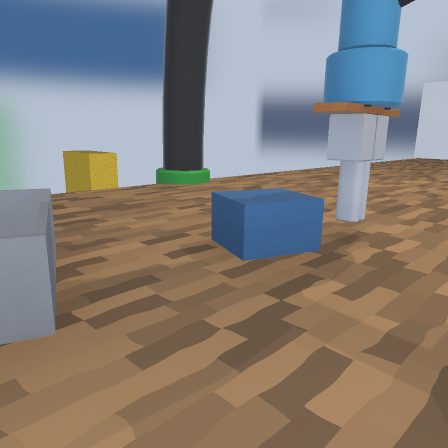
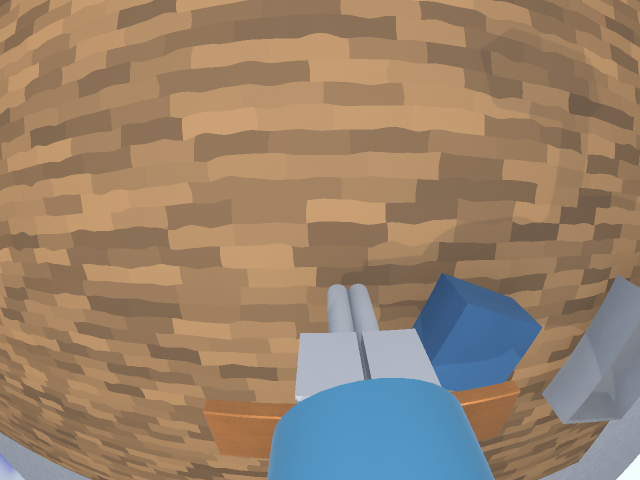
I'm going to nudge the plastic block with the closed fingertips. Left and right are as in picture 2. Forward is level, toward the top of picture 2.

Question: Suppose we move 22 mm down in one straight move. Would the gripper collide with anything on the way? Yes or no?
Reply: Yes

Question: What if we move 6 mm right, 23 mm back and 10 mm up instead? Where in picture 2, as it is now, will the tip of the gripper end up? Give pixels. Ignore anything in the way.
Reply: (358, 344)

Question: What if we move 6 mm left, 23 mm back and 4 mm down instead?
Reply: (335, 330)

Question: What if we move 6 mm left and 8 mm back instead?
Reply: (336, 311)

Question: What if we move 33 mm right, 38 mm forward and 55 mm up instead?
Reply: (462, 275)
